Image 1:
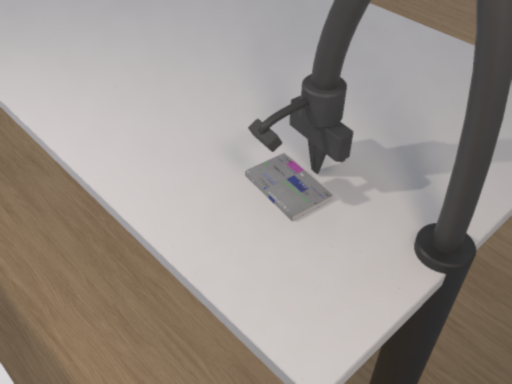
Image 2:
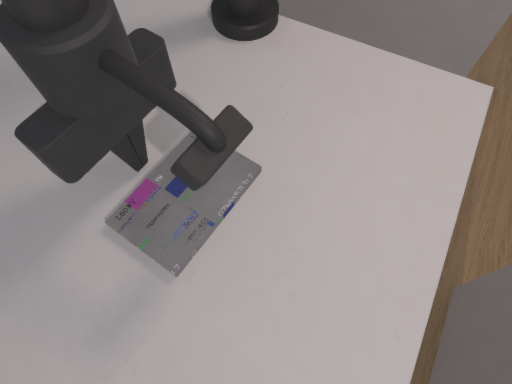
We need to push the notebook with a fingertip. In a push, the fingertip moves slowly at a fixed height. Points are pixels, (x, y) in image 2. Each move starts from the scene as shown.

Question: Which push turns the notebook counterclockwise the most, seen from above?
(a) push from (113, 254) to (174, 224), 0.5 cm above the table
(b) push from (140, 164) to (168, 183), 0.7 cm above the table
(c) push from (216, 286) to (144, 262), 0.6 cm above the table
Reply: (a)

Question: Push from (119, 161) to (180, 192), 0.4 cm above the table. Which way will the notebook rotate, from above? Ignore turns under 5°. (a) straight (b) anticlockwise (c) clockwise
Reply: a

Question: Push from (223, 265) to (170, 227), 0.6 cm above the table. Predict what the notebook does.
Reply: It slides, and turns clockwise by about 20° (seen from above).

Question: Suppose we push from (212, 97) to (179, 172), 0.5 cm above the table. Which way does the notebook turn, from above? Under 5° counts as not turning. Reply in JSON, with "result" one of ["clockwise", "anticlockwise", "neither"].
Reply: {"result": "anticlockwise"}

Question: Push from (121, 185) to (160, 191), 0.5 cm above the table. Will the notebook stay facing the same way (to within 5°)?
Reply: Yes.

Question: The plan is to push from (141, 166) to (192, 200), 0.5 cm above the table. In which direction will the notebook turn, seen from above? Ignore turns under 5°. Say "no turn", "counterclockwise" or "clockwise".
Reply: no turn

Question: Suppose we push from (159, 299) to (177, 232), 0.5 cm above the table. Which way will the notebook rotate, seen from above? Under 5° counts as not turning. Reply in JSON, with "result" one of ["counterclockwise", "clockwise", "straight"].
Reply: {"result": "straight"}

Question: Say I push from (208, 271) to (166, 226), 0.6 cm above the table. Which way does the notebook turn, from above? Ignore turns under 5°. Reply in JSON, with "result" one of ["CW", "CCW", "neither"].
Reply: {"result": "CW"}

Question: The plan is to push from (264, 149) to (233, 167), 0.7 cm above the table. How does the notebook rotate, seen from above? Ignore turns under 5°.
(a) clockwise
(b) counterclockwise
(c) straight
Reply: c

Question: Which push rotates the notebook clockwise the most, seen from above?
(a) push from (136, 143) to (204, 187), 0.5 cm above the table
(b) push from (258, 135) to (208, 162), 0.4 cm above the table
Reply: (a)
